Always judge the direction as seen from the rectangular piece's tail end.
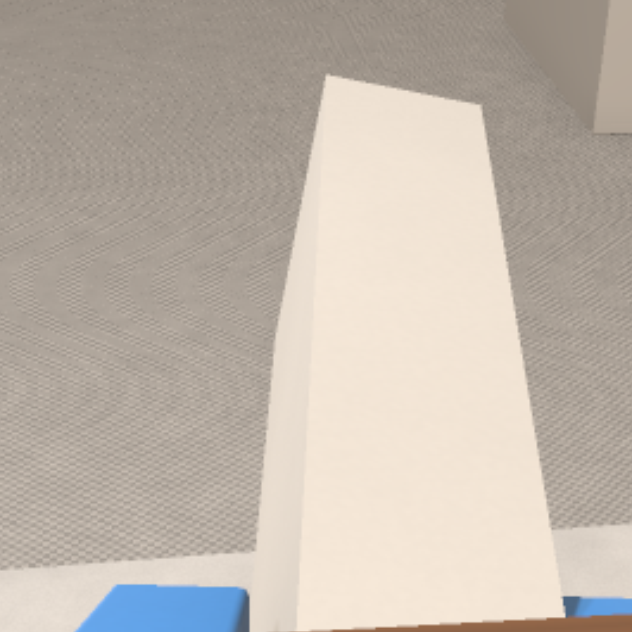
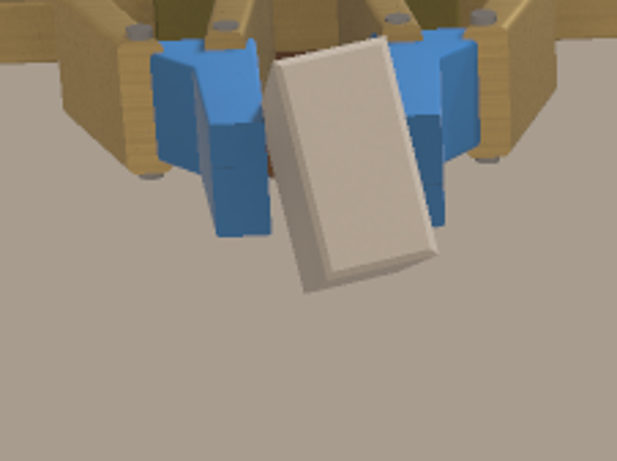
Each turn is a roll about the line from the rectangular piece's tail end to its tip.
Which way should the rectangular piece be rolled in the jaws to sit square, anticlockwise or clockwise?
Anticlockwise
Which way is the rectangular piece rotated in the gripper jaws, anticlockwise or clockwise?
Clockwise
